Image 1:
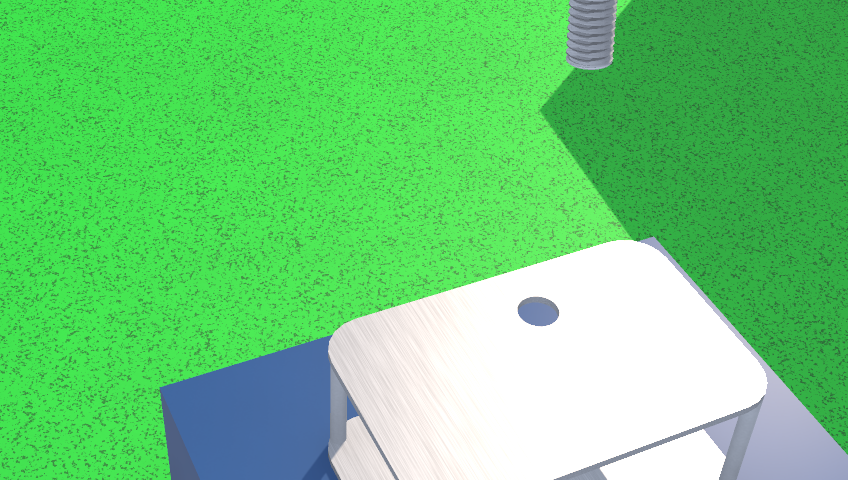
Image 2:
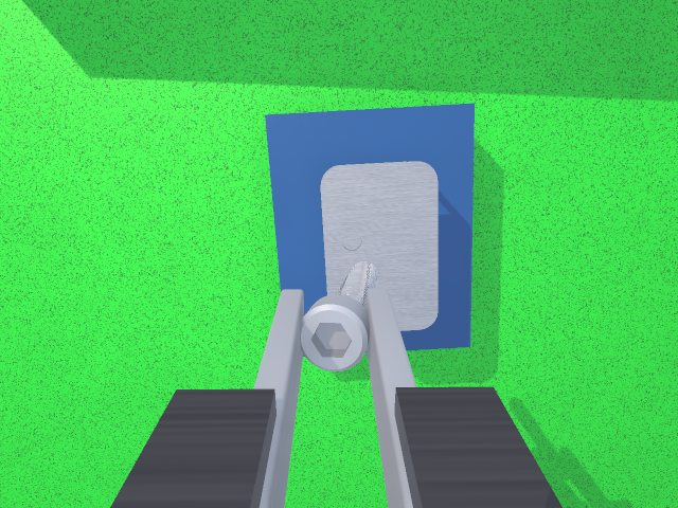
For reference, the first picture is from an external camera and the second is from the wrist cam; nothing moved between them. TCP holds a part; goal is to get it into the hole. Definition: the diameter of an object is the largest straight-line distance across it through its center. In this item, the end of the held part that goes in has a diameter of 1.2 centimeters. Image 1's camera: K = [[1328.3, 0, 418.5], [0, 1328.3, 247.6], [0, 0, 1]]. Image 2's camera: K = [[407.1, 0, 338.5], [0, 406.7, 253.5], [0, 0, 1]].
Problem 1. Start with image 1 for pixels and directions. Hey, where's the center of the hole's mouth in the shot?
x=538, y=311

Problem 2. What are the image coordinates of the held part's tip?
x=589, y=60

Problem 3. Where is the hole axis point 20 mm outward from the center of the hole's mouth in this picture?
x=545, y=261

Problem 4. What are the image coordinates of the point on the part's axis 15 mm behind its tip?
x=593, y=3

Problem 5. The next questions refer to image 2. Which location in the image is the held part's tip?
x=364, y=274

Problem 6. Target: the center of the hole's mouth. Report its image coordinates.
x=352, y=241

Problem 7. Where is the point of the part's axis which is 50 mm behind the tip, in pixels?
x=345, y=311

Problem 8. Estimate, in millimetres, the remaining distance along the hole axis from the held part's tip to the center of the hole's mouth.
88.5 mm

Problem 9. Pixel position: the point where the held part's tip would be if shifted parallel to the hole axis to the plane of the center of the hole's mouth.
x=354, y=237

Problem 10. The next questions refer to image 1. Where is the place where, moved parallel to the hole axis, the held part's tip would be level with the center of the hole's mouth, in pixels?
x=548, y=312

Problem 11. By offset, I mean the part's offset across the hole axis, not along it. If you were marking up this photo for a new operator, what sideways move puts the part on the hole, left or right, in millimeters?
Left, 3.1 mm

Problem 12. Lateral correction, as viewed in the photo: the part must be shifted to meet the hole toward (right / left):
Left

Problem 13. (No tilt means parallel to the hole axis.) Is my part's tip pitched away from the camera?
No.

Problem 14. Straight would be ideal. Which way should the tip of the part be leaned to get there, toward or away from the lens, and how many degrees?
Away from the lens, 10.2°

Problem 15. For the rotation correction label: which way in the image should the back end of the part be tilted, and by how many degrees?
Right, 4.6°
